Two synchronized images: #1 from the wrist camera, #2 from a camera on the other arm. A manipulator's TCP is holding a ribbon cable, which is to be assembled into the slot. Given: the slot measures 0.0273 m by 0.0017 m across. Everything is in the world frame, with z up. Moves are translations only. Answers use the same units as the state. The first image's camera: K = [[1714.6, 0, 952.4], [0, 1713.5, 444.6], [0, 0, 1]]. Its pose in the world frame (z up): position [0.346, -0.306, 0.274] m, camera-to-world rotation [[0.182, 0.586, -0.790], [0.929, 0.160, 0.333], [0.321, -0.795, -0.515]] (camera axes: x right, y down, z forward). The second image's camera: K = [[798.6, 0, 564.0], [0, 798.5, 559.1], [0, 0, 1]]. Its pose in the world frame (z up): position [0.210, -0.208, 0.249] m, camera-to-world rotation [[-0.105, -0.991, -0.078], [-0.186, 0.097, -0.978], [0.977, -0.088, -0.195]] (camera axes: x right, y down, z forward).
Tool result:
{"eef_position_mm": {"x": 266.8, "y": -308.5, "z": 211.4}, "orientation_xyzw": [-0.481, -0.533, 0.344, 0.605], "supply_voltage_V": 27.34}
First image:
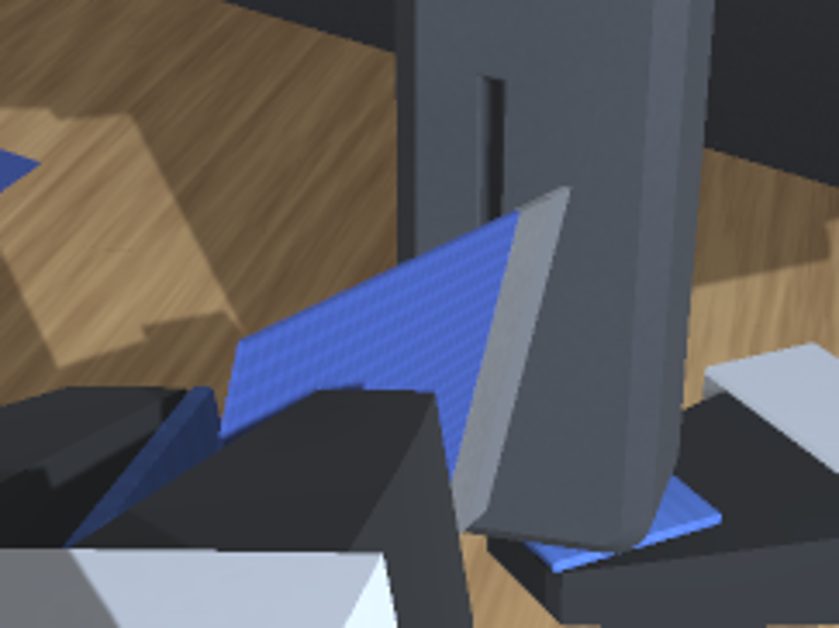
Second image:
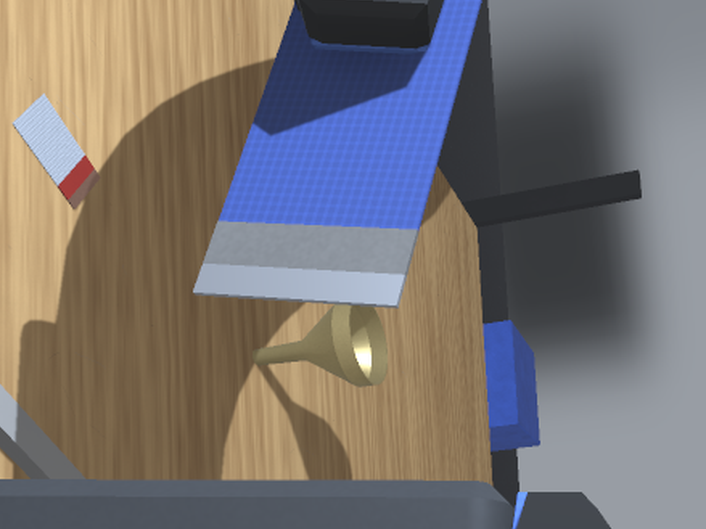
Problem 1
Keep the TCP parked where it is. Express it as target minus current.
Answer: {"x": 0.0, "y": 0.0, "z": 0.0}
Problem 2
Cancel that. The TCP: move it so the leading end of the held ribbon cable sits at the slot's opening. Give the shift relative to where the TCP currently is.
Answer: {"x": -23.7, "y": -2.6, "z": -3.9}
